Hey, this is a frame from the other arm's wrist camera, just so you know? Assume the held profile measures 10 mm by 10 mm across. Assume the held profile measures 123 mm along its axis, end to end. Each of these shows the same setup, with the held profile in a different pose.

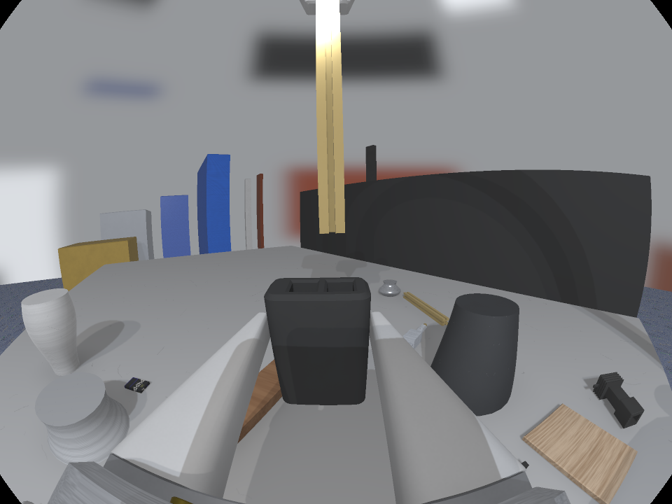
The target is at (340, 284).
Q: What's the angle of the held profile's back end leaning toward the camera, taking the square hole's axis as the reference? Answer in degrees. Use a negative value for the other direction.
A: 0

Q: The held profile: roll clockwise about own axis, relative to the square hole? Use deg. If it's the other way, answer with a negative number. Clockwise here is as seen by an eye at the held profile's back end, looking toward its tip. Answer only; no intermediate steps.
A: -3

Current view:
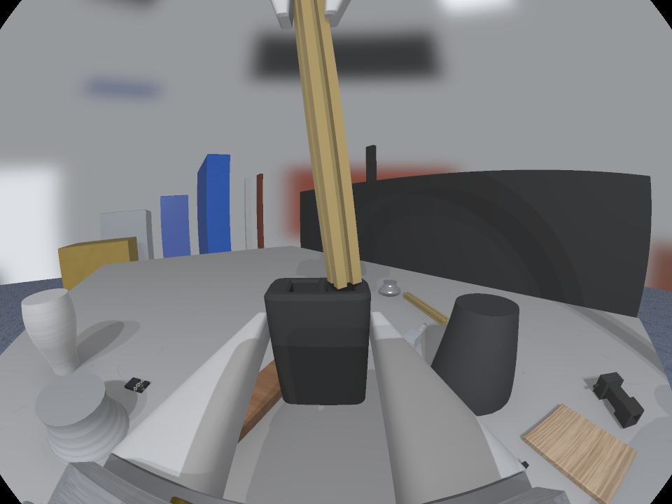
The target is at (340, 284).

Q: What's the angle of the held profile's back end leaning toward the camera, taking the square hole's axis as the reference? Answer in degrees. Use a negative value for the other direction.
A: 2

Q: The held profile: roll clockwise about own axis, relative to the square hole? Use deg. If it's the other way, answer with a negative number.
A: -25

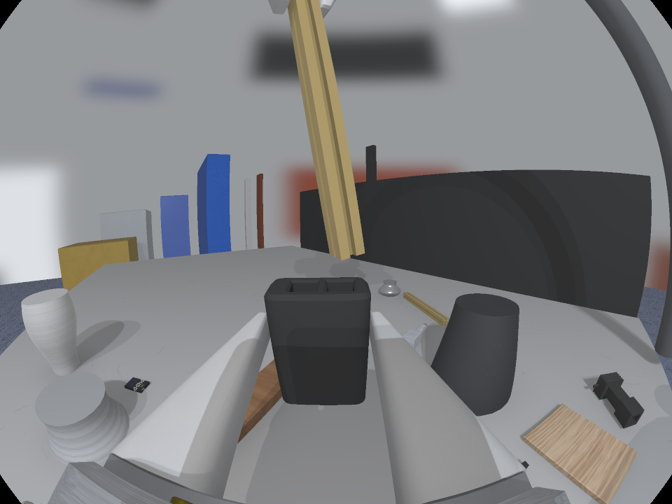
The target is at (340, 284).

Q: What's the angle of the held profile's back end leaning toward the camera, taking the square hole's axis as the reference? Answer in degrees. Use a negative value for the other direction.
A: 0

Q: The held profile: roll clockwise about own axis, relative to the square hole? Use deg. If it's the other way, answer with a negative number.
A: -26

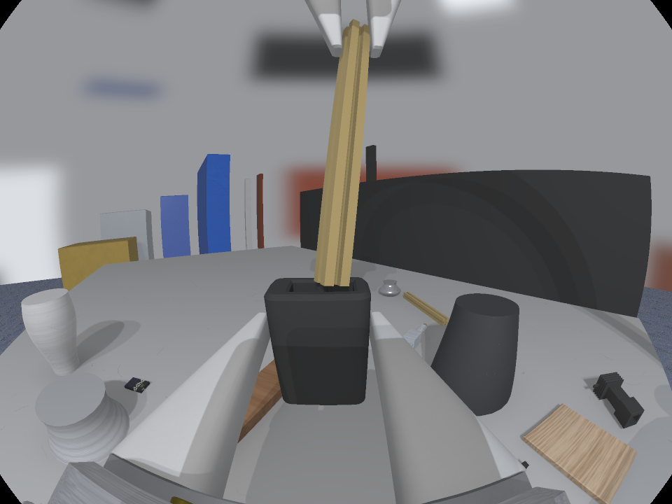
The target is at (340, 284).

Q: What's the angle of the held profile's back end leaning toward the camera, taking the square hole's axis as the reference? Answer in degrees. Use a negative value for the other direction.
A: -13

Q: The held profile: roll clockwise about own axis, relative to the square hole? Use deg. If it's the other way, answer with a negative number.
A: -26

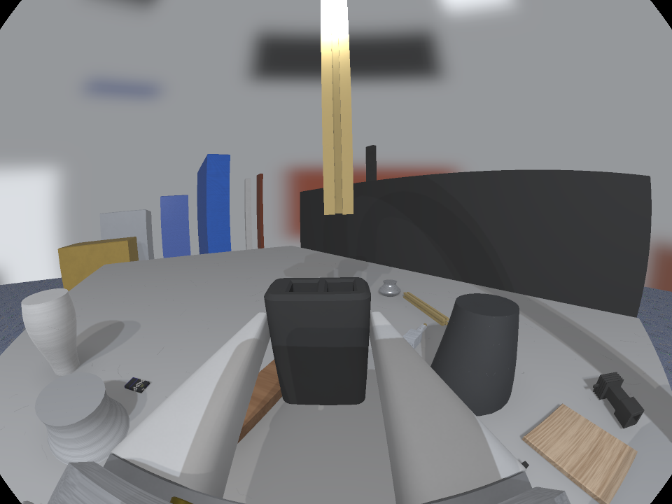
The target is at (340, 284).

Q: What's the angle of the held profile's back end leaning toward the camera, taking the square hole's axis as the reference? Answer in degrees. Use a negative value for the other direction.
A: 0

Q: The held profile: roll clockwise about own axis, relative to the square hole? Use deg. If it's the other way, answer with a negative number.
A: 0

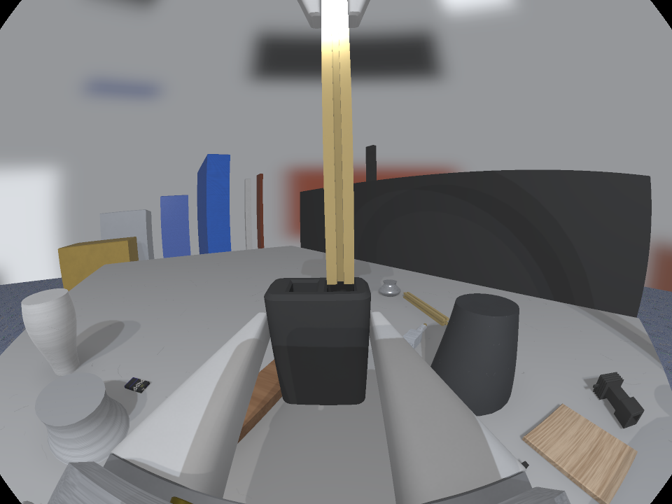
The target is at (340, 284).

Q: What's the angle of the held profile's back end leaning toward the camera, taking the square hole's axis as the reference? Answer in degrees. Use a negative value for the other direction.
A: 0

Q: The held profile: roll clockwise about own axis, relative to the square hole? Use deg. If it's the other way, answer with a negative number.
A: 0

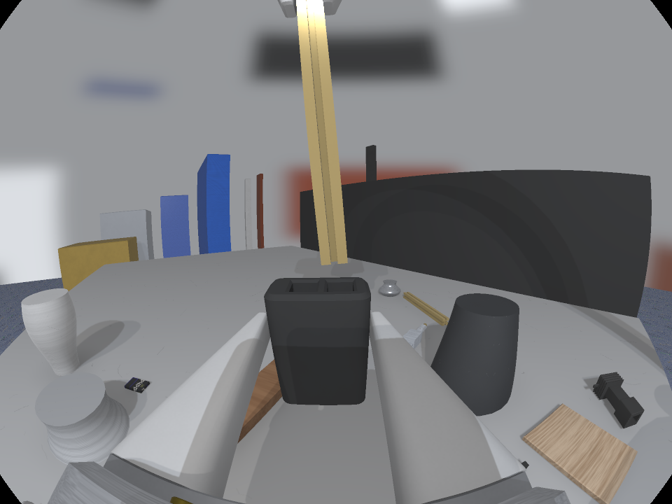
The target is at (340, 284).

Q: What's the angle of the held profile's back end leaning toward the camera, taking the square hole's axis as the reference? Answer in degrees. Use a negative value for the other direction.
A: 3

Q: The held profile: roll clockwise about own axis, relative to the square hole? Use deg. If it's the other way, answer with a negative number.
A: 0

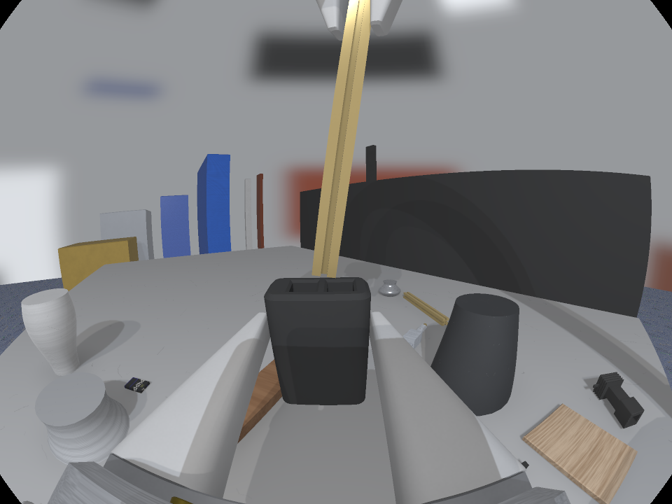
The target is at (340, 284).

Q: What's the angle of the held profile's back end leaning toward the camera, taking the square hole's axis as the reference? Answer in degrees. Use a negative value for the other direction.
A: 4

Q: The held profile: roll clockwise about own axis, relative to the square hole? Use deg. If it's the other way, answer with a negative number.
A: 0
